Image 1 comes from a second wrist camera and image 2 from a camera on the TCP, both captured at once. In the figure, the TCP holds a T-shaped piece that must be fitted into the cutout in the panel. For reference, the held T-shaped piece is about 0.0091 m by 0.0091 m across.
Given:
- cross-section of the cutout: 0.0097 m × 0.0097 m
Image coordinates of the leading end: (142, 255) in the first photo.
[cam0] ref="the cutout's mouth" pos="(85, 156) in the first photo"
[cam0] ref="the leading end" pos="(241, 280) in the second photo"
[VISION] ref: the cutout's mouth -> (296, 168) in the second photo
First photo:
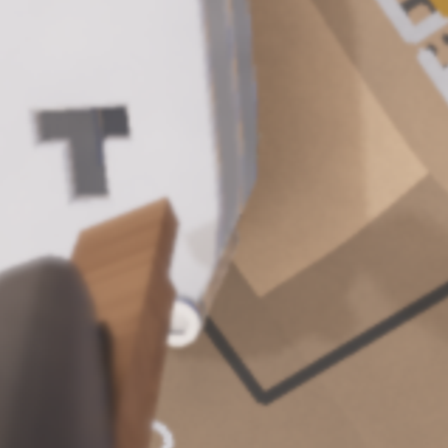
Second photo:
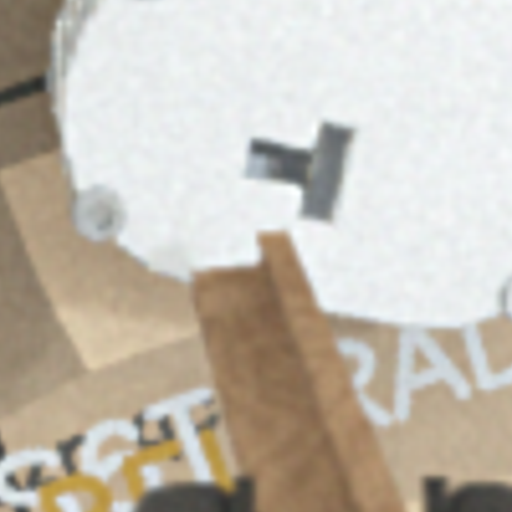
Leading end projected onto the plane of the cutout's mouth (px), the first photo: (171, 205)
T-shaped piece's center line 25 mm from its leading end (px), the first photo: (119, 347)
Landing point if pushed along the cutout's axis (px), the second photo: (220, 240)
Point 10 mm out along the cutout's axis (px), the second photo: (313, 190)
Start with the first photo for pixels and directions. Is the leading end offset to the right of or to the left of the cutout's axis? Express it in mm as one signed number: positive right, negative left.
8.9
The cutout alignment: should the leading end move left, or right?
Left
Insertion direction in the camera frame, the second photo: [-0.18, -0.33, 0.93]
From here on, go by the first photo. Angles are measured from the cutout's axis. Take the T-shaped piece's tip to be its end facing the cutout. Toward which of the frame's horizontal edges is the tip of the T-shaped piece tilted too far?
Toward the bottom edge
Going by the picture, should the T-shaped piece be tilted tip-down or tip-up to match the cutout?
tip-up
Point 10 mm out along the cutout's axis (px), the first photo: (62, 185)
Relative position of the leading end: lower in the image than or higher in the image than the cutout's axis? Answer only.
Lower
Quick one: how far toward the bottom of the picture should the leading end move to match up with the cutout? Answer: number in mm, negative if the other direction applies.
-4.7
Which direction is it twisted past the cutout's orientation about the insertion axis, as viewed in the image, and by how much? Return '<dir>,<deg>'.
counterclockwise,18
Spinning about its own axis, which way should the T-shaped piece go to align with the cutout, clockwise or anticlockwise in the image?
It should go clockwise.
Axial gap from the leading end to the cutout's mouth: 15.3 mm
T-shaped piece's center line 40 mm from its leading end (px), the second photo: (309, 483)
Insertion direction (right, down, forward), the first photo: [0.21, -0.37, 0.90]
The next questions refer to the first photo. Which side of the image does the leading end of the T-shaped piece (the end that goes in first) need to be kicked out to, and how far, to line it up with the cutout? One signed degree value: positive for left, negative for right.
-7°
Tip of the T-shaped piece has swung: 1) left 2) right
1
